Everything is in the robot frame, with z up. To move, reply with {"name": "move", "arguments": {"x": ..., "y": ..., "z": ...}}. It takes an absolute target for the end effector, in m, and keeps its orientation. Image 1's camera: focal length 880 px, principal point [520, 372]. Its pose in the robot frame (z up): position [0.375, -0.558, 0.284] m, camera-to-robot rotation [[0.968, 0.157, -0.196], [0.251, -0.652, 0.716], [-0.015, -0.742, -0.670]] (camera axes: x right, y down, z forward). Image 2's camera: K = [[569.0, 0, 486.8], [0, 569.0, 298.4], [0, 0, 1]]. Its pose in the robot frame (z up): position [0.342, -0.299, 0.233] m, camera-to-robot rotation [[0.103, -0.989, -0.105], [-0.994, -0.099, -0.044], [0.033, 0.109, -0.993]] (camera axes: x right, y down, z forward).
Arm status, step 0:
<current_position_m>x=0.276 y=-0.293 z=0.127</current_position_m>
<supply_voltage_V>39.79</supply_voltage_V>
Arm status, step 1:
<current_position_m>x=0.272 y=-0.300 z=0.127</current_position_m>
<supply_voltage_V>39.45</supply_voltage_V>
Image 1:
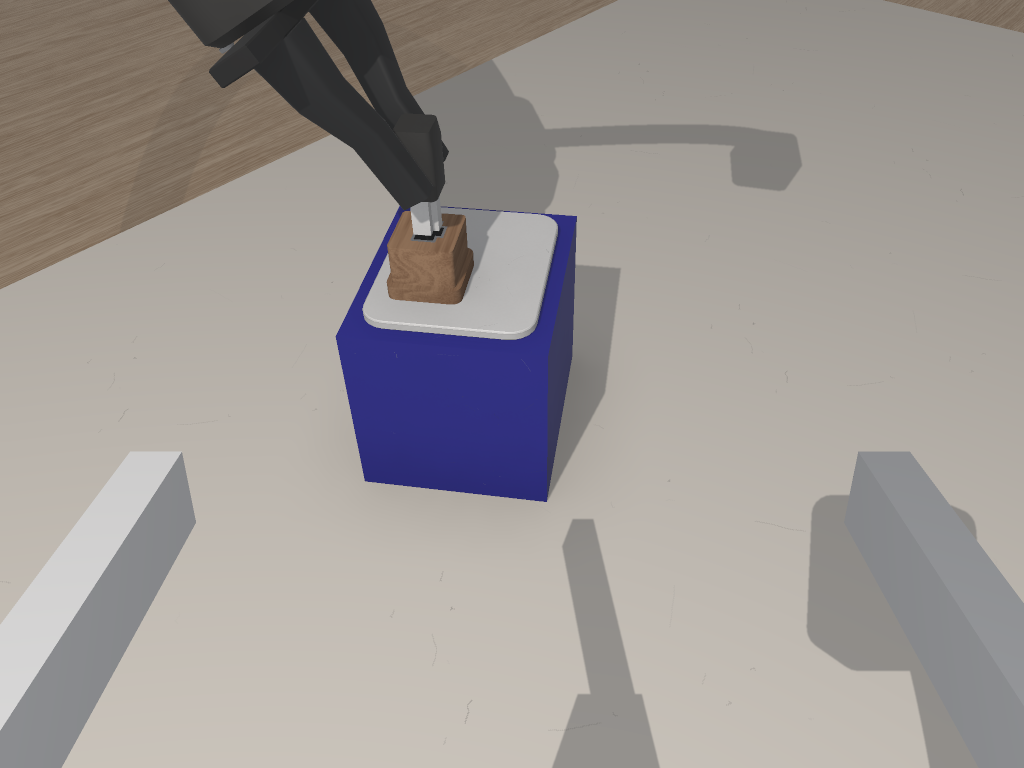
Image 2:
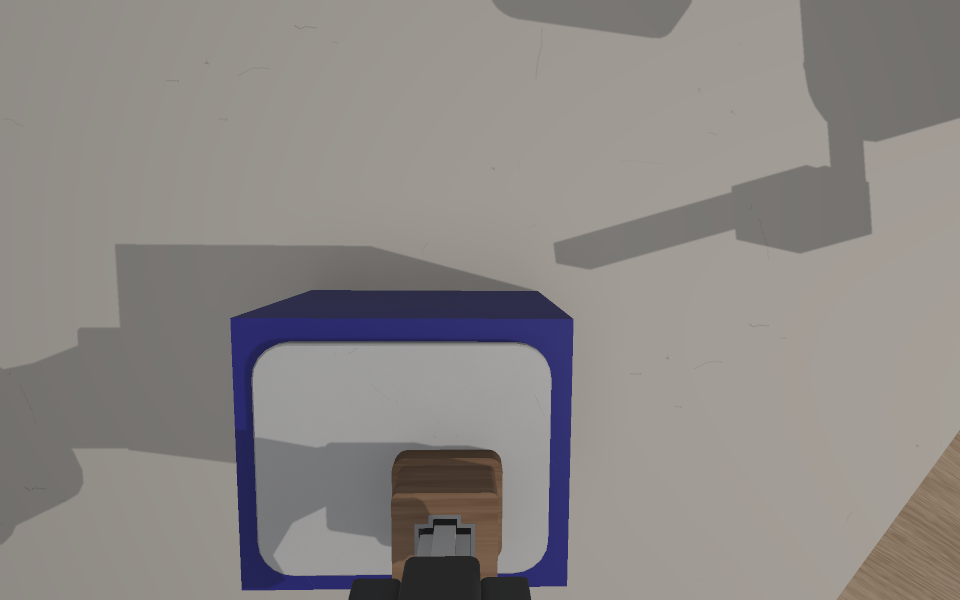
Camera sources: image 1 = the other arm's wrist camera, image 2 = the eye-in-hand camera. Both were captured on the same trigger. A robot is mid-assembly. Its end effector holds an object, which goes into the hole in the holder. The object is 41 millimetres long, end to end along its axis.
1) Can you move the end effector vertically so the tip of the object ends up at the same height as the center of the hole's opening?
{"name": "move", "arguments": {"x": 0.272, "y": -0.300, "z": 0.125}}
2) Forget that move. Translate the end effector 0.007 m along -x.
{"name": "move", "arguments": {"x": 0.265, "y": -0.300, "z": 0.127}}
